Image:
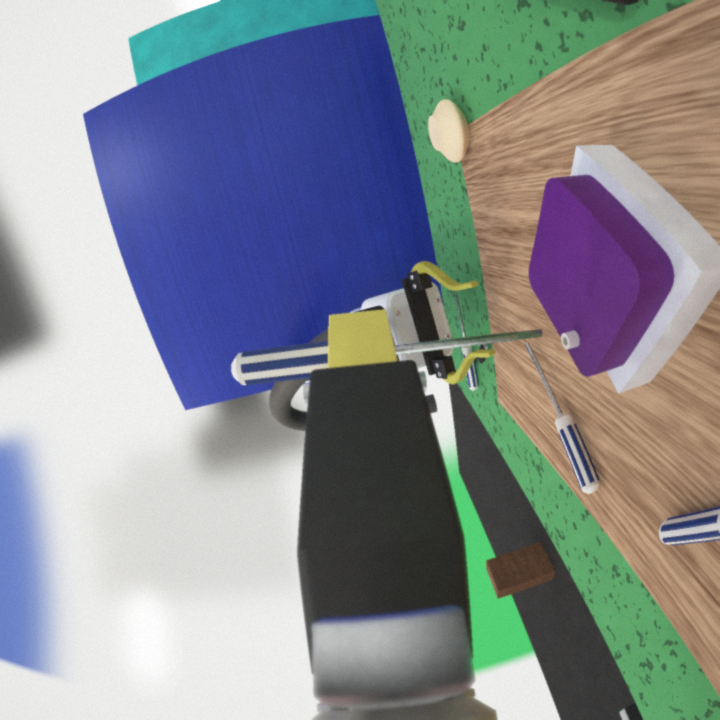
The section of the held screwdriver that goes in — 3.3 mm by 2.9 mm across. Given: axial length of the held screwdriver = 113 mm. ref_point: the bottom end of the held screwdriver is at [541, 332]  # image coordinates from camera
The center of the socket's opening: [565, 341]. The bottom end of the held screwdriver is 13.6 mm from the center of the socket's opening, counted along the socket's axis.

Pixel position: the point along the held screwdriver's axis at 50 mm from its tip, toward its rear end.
[407, 348]
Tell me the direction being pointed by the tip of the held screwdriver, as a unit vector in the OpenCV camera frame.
[0.99, -0.12, -0.05]
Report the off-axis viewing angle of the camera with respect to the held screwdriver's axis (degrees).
66 deg
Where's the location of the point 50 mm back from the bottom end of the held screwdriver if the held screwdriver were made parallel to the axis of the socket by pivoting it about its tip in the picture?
[411, 365]
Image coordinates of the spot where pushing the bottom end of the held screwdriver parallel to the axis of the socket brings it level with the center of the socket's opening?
[571, 324]
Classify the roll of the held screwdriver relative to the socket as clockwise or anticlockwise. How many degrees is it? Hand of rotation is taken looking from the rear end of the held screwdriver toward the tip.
Hard to tell from this view: probably between 10 deg clockwise and 42 deg anticlockwise. I'd look again from closer, or from another side.
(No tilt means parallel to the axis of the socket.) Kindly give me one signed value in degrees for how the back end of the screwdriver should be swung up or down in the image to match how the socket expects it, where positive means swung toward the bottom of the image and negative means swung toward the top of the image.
+7°
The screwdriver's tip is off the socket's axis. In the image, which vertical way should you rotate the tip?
Up
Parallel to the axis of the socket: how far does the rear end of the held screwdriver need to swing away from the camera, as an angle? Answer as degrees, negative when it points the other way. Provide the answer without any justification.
-1
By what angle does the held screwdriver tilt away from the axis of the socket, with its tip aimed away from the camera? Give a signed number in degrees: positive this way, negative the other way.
-1
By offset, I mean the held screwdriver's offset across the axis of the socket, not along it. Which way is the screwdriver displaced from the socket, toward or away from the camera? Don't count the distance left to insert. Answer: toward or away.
toward
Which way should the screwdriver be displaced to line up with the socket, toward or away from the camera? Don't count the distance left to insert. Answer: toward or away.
away
